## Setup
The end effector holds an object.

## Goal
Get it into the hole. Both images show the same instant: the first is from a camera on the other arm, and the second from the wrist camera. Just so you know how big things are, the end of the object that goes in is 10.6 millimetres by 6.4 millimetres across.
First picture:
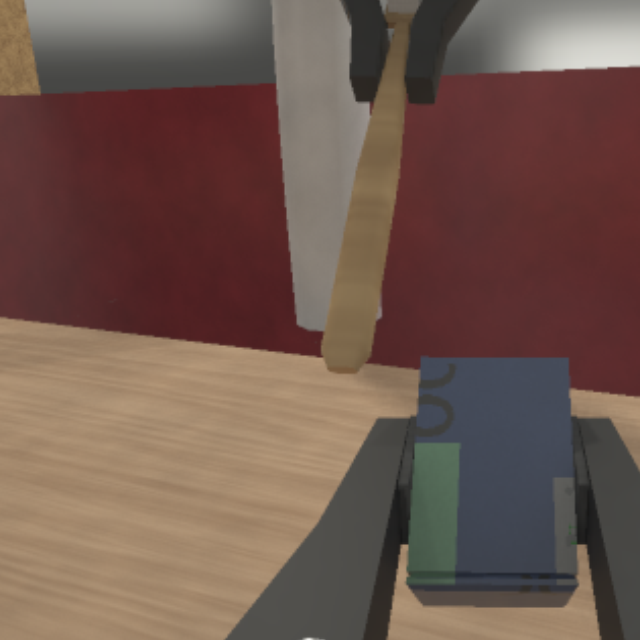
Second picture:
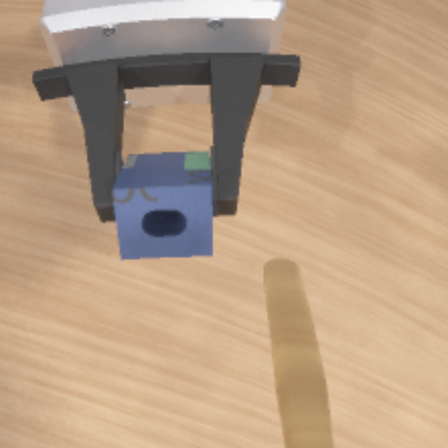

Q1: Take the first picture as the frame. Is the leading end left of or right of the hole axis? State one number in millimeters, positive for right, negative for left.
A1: -30.5

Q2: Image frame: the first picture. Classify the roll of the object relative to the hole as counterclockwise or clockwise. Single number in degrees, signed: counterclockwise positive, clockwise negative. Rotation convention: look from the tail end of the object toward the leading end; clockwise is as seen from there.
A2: 0.0

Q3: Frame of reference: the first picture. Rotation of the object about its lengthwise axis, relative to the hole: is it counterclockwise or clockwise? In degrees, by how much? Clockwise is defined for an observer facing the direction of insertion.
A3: 0.0°

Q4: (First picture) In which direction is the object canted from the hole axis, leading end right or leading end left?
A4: Left

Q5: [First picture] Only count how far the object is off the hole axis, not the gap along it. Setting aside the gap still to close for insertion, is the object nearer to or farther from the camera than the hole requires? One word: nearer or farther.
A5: farther

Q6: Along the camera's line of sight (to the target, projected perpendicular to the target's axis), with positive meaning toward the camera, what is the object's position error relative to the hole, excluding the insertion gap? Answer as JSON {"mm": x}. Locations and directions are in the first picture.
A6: {"mm": -14.1}
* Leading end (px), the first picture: (342,370)
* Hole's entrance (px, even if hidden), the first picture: (495,380)
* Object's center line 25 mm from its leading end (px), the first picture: (360,267)
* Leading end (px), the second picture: (280,264)
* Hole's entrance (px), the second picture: (164,223)
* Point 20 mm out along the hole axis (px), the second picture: (160,254)
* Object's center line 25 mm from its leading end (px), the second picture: (289,312)
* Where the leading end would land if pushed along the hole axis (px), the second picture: (277,254)
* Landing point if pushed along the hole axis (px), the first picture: (339,398)

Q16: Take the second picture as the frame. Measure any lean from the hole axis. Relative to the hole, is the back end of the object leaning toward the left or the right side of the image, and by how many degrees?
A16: Toward the left side, 2.9 degrees

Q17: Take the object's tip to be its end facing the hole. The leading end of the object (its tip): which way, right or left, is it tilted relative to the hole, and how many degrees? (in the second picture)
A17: Right, 2.9°
